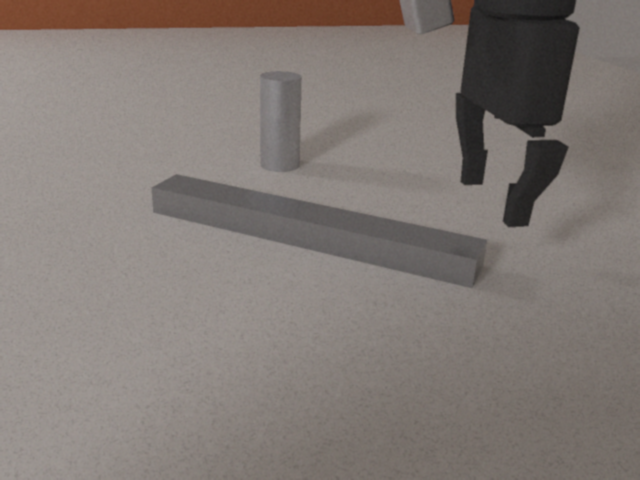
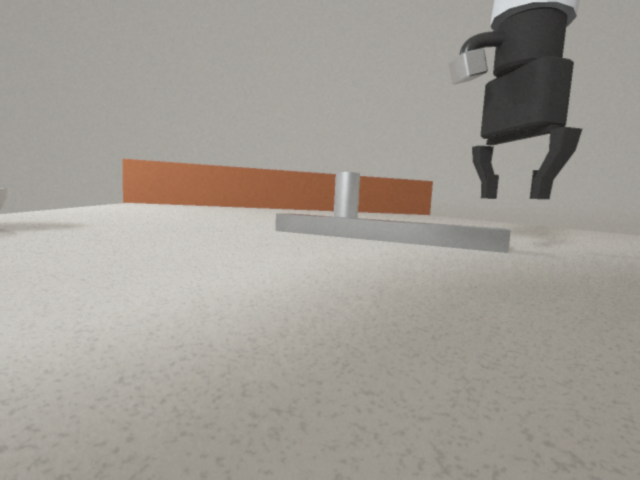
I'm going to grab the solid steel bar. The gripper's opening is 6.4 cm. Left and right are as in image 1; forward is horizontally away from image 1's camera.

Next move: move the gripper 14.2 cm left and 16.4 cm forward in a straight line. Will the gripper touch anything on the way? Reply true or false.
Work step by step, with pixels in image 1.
Path of the gripper's tip: [492, 202] to [296, 126]
Height above the table: 5.4 cm to 5.4 cm
After 19.1 cm, a finger hits the steel cylinder at [296, 79].
Answer: true
